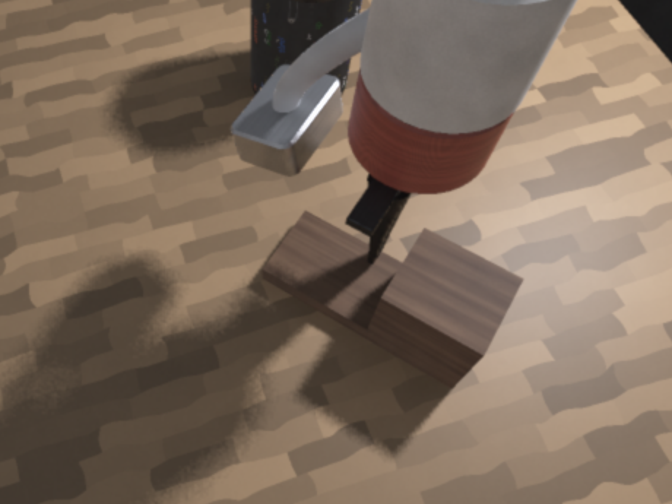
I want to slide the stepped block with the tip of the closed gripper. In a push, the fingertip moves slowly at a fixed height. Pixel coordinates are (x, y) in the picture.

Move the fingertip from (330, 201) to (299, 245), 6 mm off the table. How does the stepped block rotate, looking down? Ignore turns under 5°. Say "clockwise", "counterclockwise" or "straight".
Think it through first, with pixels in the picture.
In the picture, it goes mostly down.
The center of mass is at (414, 301). Projected to the push's height, it's at (407, 313).
The push's line passes left of the center of mass.
Pushing down, left of the center of mass, turns it counterclockwise.
Answer: counterclockwise
